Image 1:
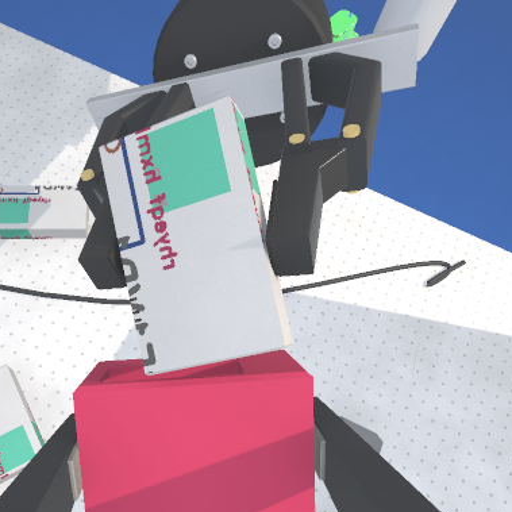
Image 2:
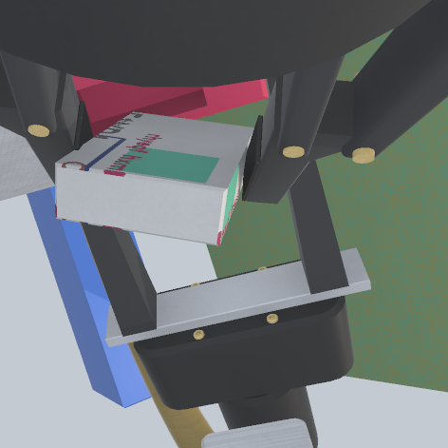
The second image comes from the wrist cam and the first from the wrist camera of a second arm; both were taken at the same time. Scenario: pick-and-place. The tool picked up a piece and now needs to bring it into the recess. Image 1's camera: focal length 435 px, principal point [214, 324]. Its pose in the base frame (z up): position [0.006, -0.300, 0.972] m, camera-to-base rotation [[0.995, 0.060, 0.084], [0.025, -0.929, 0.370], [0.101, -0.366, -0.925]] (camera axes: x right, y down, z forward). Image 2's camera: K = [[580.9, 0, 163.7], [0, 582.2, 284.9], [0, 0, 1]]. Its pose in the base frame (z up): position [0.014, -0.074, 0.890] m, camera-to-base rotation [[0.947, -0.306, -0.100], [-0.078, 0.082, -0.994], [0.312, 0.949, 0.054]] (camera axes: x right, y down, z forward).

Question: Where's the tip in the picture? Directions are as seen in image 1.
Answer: [219, 360]
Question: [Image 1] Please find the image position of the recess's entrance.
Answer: [173, 370]
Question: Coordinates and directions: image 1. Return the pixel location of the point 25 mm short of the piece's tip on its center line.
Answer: [200, 271]
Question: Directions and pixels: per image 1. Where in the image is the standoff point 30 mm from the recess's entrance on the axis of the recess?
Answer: [166, 273]
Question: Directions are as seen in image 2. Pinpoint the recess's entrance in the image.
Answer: [136, 99]
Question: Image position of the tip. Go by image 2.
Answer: [191, 140]
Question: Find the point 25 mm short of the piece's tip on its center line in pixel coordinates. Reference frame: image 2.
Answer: [174, 159]
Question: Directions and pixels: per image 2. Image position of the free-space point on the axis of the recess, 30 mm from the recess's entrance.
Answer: [129, 134]
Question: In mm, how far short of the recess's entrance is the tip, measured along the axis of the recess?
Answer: 6.1 mm
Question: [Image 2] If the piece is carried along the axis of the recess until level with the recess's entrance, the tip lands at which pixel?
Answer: [191, 133]
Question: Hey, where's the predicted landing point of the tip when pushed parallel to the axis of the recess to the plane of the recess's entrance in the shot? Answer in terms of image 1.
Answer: [220, 381]
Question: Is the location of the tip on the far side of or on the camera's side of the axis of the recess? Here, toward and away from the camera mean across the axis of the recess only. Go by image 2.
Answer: far side
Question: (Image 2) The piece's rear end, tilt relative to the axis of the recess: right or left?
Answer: left
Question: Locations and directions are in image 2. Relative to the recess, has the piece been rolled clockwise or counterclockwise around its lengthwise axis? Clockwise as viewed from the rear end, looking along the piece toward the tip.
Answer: clockwise
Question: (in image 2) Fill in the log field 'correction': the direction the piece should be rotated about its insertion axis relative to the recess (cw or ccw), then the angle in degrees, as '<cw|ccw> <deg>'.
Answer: ccw 21
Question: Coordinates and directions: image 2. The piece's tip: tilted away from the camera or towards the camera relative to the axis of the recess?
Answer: away
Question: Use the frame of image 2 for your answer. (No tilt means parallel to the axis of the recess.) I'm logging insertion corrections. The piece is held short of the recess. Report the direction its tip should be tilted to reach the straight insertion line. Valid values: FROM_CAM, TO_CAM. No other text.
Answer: TO_CAM
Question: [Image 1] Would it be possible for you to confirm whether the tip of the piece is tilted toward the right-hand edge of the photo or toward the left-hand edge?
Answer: It is tilted toward the right-hand edge.
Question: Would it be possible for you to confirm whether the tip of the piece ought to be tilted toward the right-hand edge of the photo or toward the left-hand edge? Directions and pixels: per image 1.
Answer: It ought to be tilted toward the left-hand edge.
